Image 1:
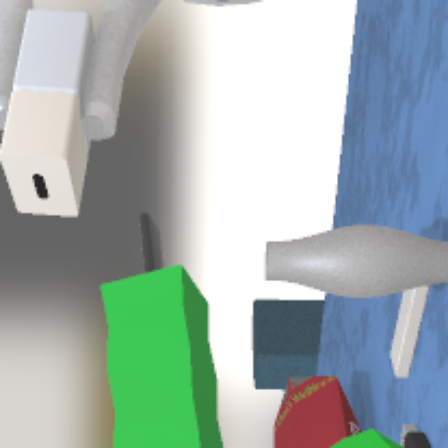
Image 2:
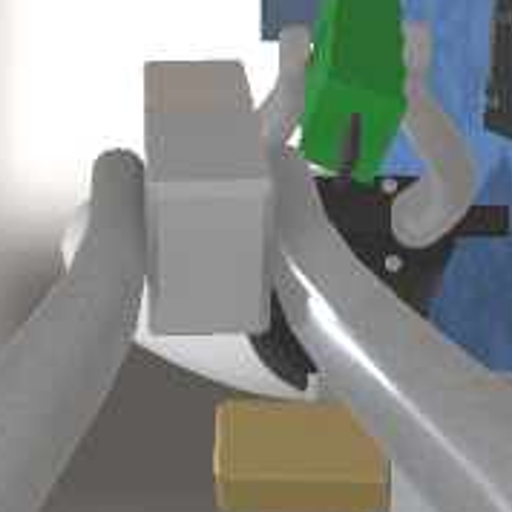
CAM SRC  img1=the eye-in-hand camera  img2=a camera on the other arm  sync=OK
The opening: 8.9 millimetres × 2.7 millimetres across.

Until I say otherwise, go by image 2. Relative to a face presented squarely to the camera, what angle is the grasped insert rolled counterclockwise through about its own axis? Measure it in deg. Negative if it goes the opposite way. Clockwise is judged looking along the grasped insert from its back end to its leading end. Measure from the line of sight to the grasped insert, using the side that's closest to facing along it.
19

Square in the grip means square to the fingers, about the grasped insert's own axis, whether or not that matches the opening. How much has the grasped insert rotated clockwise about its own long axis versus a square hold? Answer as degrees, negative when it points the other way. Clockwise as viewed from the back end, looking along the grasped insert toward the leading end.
-21

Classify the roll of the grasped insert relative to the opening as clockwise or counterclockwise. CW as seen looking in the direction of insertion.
counterclockwise

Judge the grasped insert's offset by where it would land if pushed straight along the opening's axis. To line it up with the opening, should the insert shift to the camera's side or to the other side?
the camera's side

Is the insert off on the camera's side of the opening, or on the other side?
the other side

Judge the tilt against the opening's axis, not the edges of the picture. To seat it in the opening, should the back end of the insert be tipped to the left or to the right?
left

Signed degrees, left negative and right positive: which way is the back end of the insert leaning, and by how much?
+12°
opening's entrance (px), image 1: (40, 187)
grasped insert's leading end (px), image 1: (149, 223)
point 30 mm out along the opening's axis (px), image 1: (19, 307)
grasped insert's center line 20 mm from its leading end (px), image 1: (158, 318)
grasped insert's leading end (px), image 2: (347, 171)
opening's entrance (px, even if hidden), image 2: (193, 126)
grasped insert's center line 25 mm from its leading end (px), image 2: (351, 108)
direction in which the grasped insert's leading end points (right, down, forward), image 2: [-0.18, 0.48, -0.86]
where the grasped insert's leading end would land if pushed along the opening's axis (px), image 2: (369, 225)
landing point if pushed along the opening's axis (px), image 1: (160, 141)

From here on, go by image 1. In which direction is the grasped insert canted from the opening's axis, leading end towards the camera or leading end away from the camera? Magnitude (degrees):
0°
